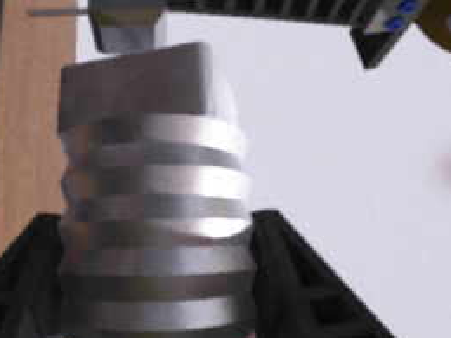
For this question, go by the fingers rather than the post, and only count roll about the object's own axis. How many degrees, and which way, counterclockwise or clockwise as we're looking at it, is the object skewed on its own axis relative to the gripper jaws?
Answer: 18 degrees counterclockwise
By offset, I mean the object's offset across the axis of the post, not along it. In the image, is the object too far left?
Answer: No
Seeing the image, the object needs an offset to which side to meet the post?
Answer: The left
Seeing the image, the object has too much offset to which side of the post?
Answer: The right
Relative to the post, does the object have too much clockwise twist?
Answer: No.
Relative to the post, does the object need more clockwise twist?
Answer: Yes.
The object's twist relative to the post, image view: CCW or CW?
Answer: CCW
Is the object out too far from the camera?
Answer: Yes
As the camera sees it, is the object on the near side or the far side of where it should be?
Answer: the far side
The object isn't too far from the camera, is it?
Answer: Yes, it is.
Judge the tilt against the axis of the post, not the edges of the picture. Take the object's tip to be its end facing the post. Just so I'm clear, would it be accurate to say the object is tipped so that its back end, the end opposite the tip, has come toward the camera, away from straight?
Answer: No
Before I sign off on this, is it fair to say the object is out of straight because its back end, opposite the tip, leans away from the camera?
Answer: Yes
